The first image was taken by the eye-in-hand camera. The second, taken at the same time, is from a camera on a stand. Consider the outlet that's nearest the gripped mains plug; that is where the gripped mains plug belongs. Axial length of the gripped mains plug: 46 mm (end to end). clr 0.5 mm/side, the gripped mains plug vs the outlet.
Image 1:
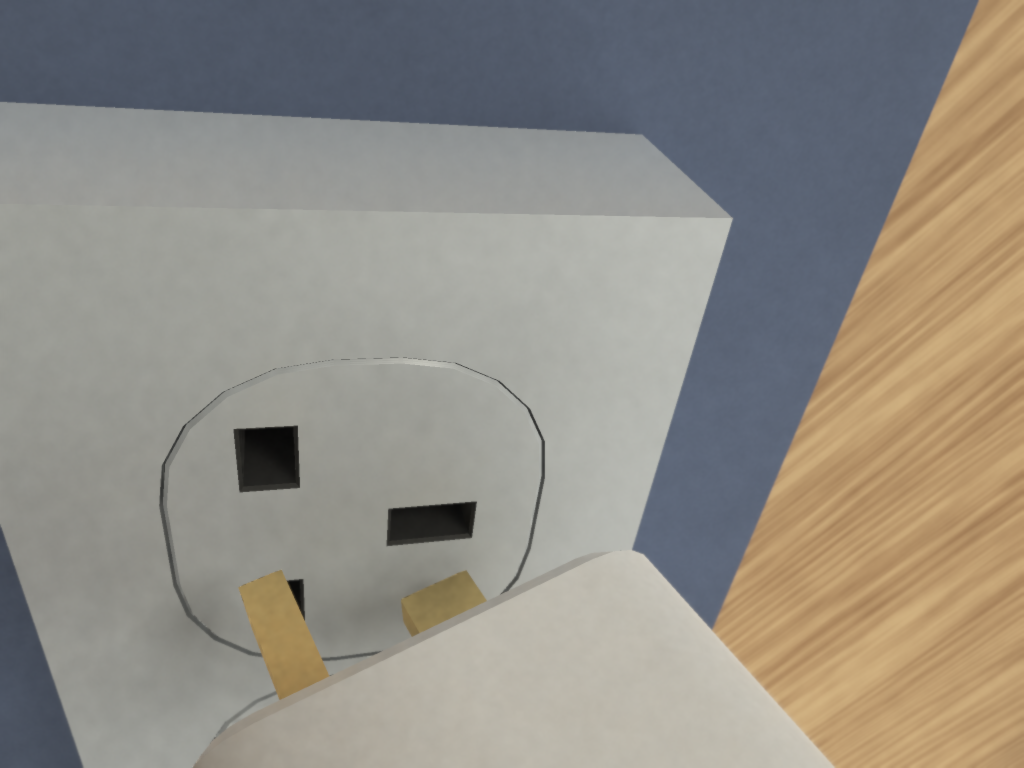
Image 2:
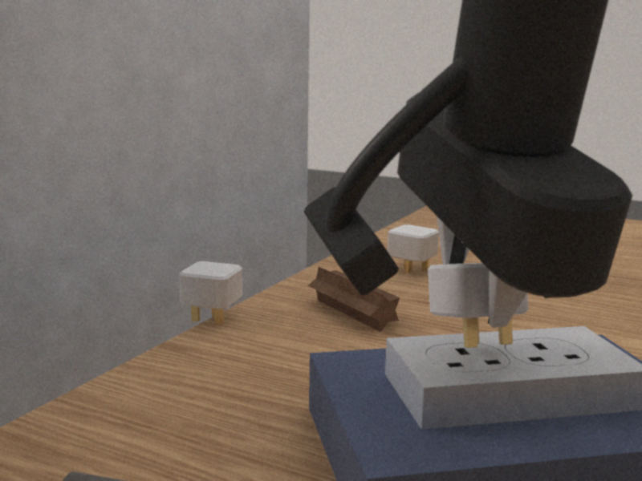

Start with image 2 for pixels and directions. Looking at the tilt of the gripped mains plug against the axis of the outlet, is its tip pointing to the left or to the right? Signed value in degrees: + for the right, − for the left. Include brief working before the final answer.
Tip at (479, 344)
30 mm back along its center line: (477, 290)
If it were straight, that would be at (483, 293)
The difference has a component of 6.6 px to the left
At about 1.84 px/mm, that's 6.6 / 1.84 = 3.6 mm
Its rear end leans asin(3.6 / 30) = 7° that way, so its tip points to the right
=> 7
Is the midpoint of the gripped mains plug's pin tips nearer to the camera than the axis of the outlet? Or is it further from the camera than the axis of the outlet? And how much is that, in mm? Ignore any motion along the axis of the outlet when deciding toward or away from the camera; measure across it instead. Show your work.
Image 2: tip at (479, 344), outlet at (467, 356)
Image 1: tip at (370, 621), outlet at (363, 529)
Let g be the gap along the axis, d the offset away from image 2's camera, and s the offset to the right in image 2
s ≈ 6.3 mm
In image 2 it looks 7.5 mm out along the axis: 0.92 g + 0.39 d = 7.5
In image 1 it looks -0.6 mm across the axis (right is positive): 0.86 d - 0.51 s = -0.6
Solving: g = 6.9 mm, d = 3.0 mm
=> 3.0 mm further
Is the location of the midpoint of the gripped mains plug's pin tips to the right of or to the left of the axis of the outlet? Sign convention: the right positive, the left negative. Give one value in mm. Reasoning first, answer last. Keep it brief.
Tip at (479, 344), outlet at (467, 356)
Gap along the axis ≈ 6.9 mm
Pushed straight in, it lands at (478, 355)
Its miss has a component of 11.4 px to the right
Scale that way ≈ 1.82 px/mm
Offset = 11.4 / 1.82 = 6.3 mm
=> 6.3
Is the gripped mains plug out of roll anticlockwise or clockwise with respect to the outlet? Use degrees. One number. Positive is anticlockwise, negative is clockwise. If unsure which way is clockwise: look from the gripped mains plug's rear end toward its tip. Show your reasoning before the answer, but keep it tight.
Across its tip, its midline runs from (457, 346) to (501, 342)
Matched to the outlet, that would run from (455, 345) to (503, 342)
So it's rolled about 7° anticlockwise
=> 7
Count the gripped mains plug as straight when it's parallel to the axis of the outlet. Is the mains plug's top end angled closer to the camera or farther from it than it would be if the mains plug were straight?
It's angled farther from the camera.
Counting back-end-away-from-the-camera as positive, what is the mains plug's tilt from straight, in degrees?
15 degrees
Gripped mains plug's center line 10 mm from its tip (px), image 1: (409, 695)
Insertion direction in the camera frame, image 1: [-0.25, -0.59, 0.77]
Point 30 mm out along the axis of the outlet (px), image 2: (471, 306)
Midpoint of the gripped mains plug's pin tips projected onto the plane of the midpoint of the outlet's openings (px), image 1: (364, 572)
